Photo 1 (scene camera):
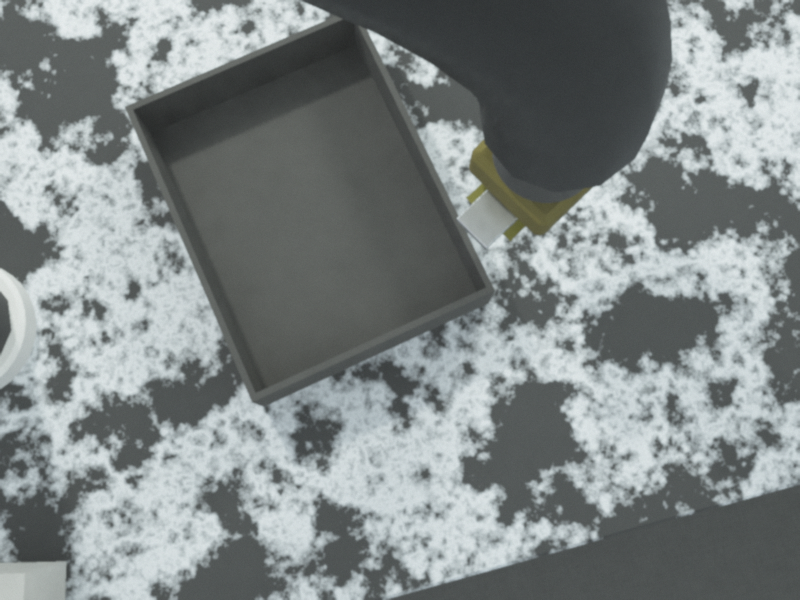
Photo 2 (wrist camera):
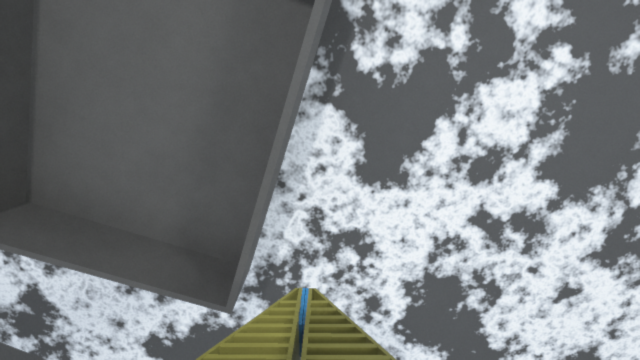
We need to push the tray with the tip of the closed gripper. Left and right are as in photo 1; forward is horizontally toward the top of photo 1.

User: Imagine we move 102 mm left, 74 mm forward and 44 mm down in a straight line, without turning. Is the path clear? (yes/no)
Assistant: no
